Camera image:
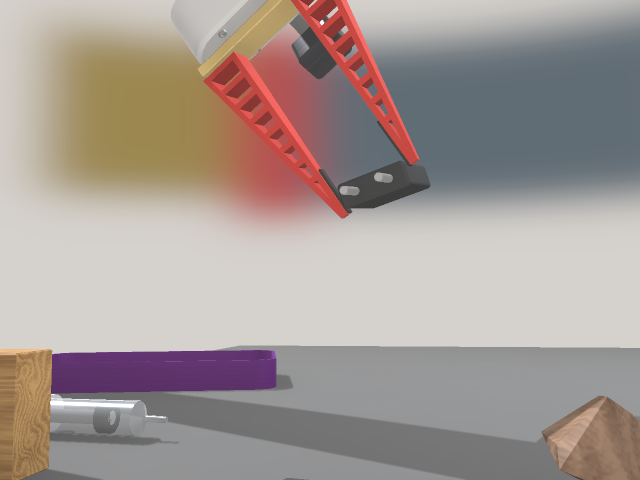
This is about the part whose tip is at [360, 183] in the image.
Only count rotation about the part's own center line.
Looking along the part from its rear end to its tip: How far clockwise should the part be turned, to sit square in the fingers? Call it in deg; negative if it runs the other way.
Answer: 17
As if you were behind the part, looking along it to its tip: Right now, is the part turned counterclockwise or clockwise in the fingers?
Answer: Counterclockwise
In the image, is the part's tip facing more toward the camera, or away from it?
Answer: Toward
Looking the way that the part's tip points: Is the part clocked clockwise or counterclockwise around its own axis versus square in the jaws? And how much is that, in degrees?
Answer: 17 degrees counterclockwise
